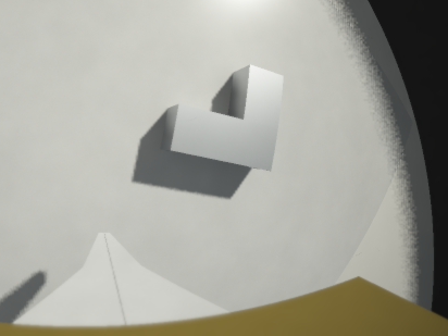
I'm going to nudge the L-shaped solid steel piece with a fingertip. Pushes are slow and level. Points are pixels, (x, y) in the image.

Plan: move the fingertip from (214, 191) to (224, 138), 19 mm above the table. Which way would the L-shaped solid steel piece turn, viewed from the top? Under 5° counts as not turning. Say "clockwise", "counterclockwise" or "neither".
clockwise
